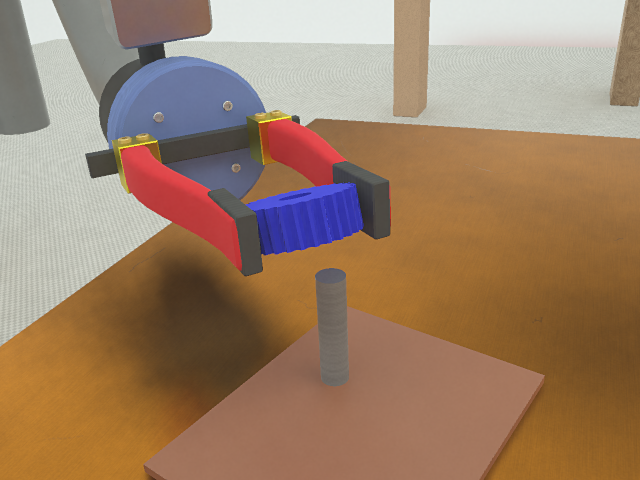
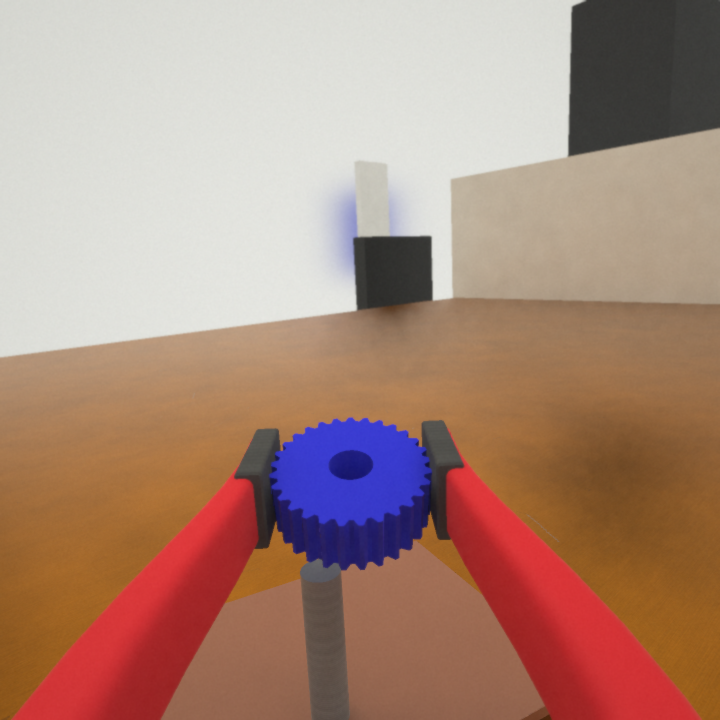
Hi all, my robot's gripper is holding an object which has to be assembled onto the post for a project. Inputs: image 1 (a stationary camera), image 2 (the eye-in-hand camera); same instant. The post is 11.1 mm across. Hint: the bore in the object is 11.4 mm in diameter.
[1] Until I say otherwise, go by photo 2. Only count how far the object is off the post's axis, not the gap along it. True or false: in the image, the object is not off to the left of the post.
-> True
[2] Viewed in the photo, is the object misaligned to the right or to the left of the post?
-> Right
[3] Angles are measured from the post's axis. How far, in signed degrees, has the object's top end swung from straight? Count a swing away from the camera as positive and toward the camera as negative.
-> -18.3°
